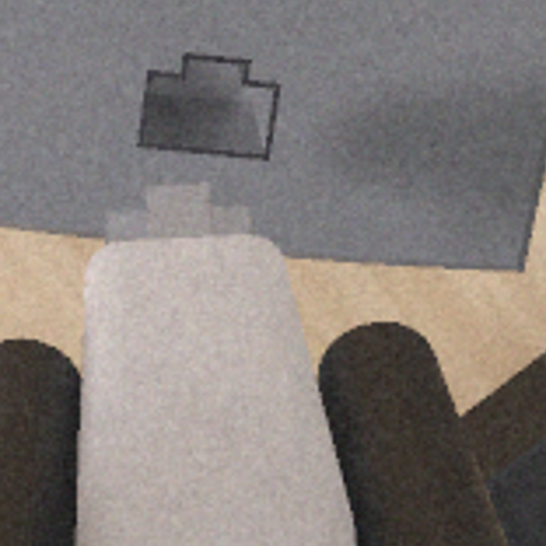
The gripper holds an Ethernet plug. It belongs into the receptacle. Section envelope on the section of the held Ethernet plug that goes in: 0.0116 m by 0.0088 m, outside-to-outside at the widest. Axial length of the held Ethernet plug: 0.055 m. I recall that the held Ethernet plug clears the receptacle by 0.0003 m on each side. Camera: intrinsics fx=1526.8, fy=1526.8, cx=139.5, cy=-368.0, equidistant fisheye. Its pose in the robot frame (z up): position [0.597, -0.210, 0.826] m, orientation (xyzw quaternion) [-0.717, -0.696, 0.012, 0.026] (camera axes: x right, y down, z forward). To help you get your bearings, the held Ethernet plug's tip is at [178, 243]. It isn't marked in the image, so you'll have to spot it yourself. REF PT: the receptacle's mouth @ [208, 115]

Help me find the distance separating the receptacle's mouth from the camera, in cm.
15.4 cm
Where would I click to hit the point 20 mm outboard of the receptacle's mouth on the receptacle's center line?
[220, 195]
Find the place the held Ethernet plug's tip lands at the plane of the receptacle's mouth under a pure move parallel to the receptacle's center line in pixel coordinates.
[170, 122]
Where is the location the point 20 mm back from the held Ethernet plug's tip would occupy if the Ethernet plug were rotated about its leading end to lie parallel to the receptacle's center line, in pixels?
[187, 362]
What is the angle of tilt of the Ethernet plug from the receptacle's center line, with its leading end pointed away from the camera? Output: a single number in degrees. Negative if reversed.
1
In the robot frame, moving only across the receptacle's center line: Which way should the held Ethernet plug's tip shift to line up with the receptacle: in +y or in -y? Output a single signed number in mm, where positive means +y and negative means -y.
4
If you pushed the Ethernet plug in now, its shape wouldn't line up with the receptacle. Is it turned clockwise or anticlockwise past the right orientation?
It's turned anticlockwise past it.
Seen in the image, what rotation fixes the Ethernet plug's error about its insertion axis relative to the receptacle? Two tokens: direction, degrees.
clockwise 10
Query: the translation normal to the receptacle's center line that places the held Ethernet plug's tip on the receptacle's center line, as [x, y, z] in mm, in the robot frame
[-0.6, 3.8, 0.1]
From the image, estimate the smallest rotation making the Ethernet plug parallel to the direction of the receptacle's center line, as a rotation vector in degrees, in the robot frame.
[1, 1, 0]
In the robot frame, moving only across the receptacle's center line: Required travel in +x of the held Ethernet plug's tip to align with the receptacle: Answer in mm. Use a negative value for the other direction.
-1
